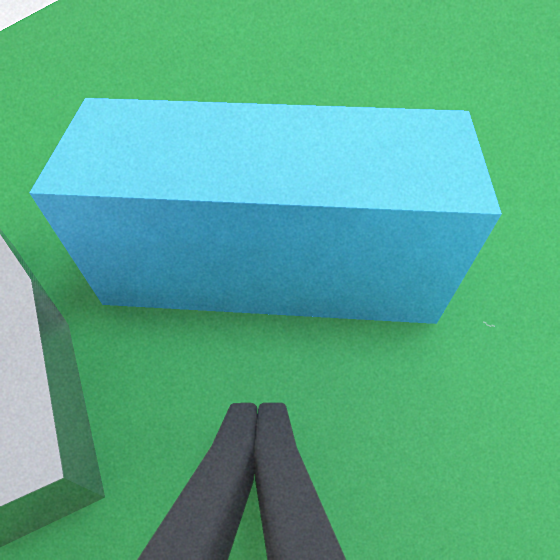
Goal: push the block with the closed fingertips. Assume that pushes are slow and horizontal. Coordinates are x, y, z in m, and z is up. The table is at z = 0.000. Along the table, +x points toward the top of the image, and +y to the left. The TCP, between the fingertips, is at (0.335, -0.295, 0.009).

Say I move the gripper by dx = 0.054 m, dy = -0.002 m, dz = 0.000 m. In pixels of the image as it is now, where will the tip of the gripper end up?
(270, 255)

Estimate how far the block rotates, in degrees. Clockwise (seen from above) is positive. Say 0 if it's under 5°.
0
